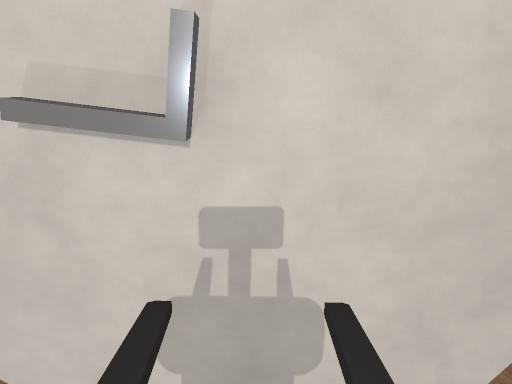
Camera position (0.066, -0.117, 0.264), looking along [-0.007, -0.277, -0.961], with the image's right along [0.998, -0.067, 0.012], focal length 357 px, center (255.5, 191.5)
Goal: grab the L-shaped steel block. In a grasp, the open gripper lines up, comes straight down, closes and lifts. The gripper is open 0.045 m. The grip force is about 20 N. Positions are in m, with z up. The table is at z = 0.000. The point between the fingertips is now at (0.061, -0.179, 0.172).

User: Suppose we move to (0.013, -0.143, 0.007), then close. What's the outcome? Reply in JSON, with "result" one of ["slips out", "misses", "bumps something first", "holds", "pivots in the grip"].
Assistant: {"result": "bumps something first"}

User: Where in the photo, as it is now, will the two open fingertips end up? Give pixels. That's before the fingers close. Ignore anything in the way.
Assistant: (147, 131) and (210, 132)
